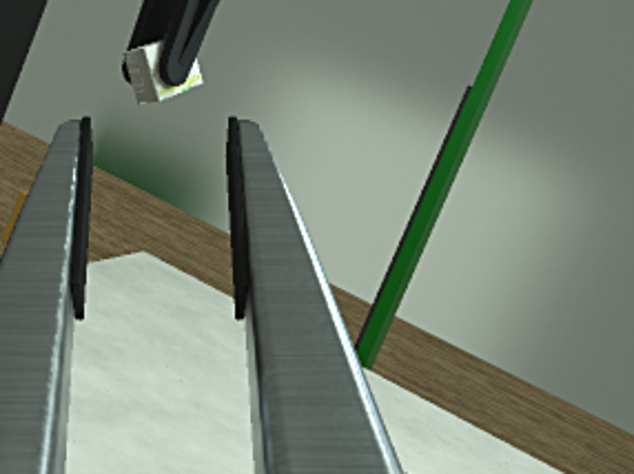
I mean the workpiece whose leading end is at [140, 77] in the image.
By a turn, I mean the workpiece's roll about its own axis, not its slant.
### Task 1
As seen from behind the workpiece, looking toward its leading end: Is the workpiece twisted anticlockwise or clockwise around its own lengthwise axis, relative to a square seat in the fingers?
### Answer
clockwise

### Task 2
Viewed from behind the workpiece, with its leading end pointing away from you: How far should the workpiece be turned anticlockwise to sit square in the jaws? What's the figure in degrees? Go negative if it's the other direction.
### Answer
9
